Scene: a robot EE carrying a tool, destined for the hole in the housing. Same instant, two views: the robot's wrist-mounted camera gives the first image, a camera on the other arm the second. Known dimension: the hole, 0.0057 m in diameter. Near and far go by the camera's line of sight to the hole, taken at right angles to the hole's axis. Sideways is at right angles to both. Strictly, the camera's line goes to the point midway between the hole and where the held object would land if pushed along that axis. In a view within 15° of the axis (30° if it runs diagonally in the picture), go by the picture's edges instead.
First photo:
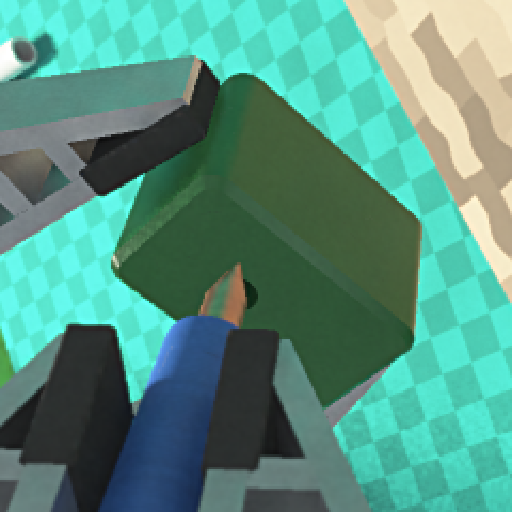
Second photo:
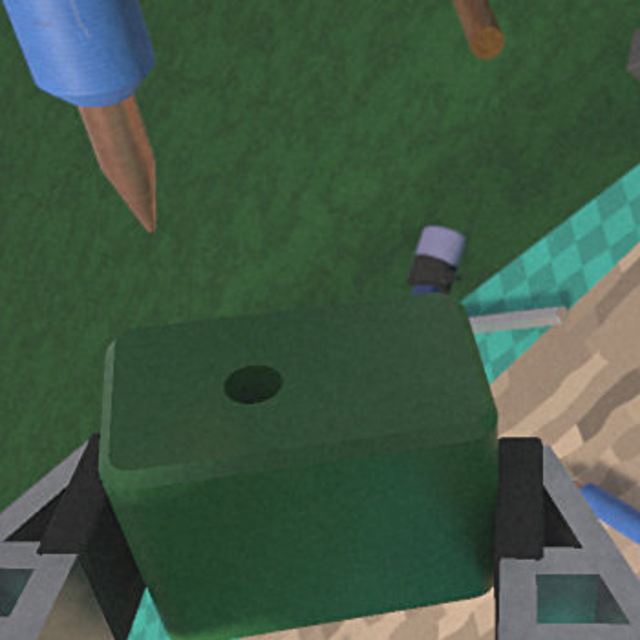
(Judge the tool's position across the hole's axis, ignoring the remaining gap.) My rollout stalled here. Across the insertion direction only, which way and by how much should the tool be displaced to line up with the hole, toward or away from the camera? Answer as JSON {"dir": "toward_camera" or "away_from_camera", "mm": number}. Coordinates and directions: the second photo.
{"dir": "toward_camera", "mm": 12}

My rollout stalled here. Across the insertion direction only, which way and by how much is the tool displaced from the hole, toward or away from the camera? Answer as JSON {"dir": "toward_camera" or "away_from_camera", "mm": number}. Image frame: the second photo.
{"dir": "away_from_camera", "mm": 12}

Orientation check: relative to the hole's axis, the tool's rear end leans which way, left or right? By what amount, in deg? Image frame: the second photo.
left, 3 degrees

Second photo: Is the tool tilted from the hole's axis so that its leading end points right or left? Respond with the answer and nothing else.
right

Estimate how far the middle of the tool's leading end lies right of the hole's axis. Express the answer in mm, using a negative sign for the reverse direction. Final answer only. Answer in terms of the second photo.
-6
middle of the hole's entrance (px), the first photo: [236, 294]
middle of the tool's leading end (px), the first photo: [238, 265]
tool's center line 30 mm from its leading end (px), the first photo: [179, 444]
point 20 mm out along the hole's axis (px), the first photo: [209, 400]
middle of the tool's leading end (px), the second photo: [151, 230]
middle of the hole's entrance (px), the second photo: [253, 384]
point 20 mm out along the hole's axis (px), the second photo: [211, 202]
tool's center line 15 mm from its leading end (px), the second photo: [98, 77]
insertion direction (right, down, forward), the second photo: [-0.02, 0.66, 0.75]
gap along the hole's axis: 11 mm
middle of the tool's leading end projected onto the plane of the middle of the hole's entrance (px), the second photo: [177, 320]
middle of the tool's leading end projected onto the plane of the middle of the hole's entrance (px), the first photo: [251, 211]
